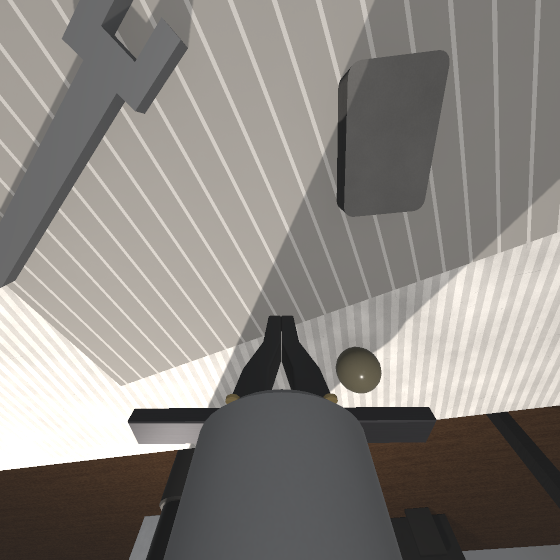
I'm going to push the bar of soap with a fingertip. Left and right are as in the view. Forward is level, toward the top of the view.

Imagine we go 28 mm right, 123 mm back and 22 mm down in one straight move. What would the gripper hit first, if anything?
Nothing
